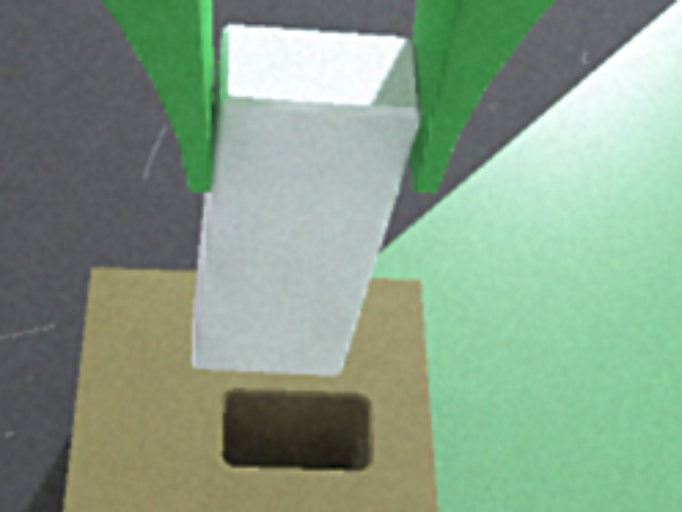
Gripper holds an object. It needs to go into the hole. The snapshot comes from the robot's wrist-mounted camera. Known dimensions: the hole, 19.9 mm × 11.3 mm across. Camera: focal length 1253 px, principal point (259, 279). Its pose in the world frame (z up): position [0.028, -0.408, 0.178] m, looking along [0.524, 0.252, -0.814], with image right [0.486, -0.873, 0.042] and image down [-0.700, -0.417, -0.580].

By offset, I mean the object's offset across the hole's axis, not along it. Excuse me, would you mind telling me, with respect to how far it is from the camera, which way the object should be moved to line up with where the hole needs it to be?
Nearer the camera

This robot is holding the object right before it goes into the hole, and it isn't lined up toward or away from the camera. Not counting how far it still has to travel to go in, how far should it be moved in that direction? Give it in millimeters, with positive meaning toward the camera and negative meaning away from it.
+1.9 mm

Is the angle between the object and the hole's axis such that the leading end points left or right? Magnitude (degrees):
Left, 3°

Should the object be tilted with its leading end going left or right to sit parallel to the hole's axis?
Right

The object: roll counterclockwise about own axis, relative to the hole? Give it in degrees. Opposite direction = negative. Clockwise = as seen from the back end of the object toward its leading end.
1
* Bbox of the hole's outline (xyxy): [221, 391, 370, 470]

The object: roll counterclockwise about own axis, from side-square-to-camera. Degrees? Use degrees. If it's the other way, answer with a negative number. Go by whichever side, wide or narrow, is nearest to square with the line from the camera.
10

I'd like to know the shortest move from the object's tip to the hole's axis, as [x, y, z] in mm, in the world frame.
[0.2, -5.5, 0.0]
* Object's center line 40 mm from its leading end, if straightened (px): (285, 120)
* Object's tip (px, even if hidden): (266, 340)

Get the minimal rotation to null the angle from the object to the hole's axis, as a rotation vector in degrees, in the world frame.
[-4, 0, 0]
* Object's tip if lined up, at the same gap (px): (306, 357)

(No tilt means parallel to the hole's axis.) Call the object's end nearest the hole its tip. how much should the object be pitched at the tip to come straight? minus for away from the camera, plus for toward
+2°

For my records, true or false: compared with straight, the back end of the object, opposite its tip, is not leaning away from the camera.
True
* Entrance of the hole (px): (296, 430)
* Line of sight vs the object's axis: 31°
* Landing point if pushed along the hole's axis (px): (260, 413)
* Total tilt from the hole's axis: 4°
